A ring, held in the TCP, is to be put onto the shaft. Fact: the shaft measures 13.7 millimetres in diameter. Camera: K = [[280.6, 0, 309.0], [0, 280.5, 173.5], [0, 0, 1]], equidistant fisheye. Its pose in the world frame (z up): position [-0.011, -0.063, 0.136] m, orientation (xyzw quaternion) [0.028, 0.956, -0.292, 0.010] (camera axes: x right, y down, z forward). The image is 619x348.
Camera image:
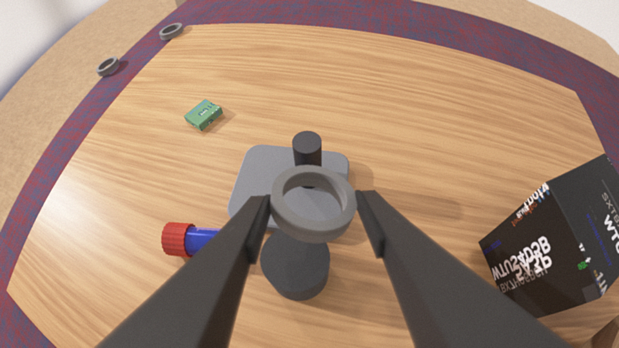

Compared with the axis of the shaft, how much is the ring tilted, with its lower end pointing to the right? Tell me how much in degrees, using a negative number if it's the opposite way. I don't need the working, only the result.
-13
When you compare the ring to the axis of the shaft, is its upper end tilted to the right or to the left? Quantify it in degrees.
Right, 13 deg
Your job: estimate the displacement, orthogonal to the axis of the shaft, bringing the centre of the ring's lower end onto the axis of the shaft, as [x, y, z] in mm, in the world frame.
[0.4, -36.9, 0.0]
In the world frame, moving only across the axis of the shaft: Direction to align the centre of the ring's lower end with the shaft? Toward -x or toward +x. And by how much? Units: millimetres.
0 mm
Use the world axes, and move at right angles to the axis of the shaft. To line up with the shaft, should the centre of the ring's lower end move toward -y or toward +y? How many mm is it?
-y, 37 mm
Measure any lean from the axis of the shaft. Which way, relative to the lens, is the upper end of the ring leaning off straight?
Away from the lens
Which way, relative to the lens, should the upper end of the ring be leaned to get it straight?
Toward the lens
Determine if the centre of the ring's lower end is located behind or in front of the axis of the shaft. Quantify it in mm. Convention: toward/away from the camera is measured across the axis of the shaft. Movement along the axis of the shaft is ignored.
In front, 37 mm
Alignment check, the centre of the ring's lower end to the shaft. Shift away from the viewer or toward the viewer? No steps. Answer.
Away
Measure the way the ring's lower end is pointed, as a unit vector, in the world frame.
[0.22, 0.21, -0.95]
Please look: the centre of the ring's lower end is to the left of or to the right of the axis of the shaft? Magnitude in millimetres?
0 mm
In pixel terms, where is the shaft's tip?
(306, 141)
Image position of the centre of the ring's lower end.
(311, 208)
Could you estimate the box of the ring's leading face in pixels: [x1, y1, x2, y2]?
[269, 179, 351, 243]
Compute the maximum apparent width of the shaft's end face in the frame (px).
30 px
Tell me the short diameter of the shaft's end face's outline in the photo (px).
22 px
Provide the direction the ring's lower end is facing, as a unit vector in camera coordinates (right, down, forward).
[-0.18, 0.72, 0.67]
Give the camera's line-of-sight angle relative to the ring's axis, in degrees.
41 deg
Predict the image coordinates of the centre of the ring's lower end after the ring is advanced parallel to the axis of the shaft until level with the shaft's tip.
(311, 215)
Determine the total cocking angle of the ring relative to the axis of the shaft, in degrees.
18 deg
